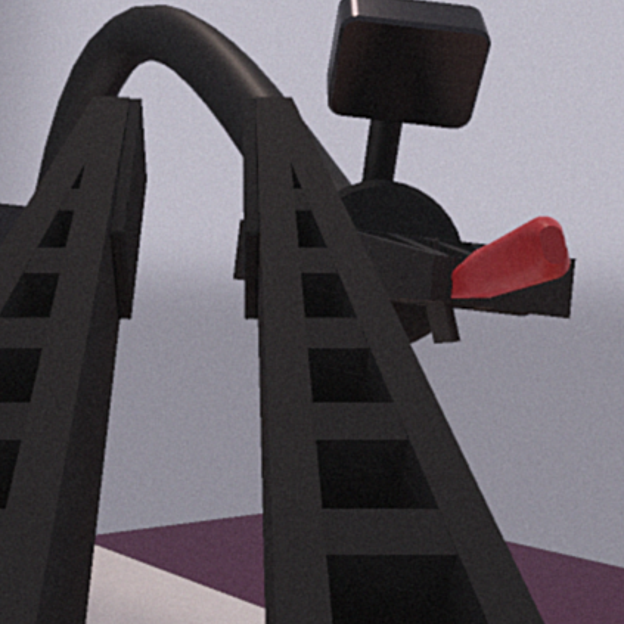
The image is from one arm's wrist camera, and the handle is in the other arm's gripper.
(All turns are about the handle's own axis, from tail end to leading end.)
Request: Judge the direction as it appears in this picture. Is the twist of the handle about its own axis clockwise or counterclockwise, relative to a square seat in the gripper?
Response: Counterclockwise
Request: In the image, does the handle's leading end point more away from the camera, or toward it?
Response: Toward
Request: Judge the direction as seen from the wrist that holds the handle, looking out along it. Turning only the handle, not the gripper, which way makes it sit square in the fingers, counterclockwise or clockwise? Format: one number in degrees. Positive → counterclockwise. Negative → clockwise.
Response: 17
